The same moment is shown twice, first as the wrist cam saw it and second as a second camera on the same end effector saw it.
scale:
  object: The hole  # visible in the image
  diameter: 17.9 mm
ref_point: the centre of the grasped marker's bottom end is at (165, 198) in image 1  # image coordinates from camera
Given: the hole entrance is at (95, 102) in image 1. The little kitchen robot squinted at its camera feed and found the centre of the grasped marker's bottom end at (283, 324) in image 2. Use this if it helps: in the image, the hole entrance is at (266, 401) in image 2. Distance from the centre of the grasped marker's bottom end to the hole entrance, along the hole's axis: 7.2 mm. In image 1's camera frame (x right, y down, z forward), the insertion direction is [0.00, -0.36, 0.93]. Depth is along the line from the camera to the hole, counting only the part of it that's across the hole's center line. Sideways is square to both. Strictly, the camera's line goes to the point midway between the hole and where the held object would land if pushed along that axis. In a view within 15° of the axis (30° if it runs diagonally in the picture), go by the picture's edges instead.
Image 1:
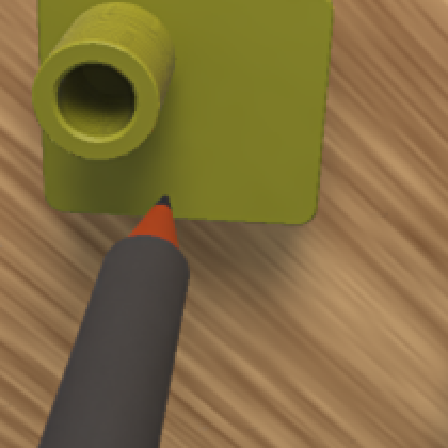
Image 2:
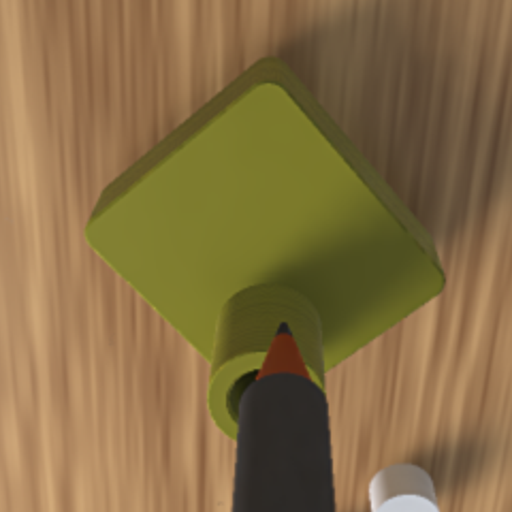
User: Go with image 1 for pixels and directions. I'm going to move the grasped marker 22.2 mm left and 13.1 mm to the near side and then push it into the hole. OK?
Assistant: Yes. It's already straight, so go ahead.
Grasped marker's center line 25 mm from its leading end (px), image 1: (150, 254)
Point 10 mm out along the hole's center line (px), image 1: (86, 119)
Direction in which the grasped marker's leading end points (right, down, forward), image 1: [0.01, -0.36, 0.93]
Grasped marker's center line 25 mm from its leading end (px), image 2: (283, 389)
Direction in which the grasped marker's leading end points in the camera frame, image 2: [0.00, -0.44, 0.90]
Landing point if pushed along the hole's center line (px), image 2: (283, 309)
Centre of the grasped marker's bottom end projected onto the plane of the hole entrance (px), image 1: (169, 184)
